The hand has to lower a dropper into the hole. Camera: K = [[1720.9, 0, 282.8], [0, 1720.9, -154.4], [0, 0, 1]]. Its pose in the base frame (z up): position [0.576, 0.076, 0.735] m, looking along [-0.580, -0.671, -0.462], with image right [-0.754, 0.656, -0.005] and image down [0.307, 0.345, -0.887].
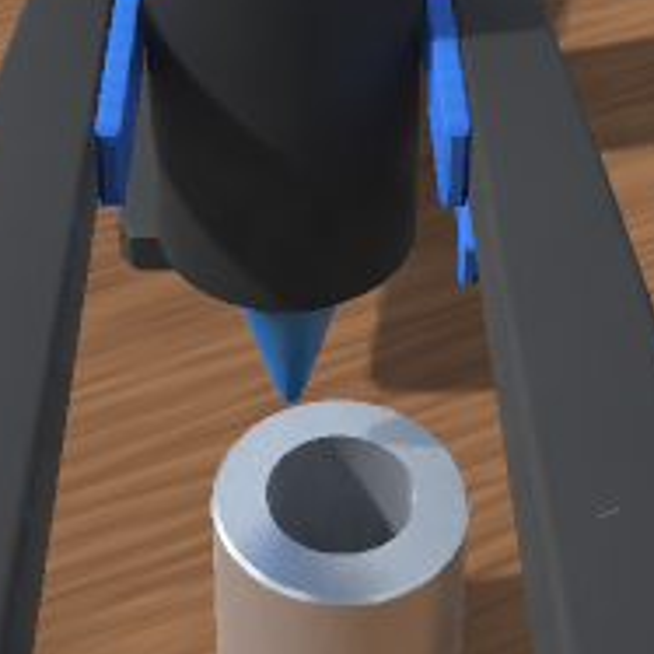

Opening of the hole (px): (340, 493)
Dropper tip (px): (290, 391)
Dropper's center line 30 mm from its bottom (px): (284, 92)
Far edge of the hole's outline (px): (339, 435)
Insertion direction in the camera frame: [0.01, 0.89, 0.46]
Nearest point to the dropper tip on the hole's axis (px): (341, 435)
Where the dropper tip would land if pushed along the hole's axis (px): (290, 447)

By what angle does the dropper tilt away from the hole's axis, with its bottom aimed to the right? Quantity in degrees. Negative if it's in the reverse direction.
1

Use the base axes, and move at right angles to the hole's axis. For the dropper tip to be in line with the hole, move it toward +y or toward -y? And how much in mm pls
+y, 6.3 mm

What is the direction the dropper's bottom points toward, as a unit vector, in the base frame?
[-0.01, 0.00, -1.00]

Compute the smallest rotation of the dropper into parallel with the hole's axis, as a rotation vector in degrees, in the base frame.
[0, -1, 0]

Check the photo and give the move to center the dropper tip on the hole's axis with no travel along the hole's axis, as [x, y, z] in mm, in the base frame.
[0.1, 6.3, 0.0]

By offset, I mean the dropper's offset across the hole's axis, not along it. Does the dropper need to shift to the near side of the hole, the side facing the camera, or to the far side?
near

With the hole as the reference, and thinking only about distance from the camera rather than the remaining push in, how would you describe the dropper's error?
Further from the camera than the target
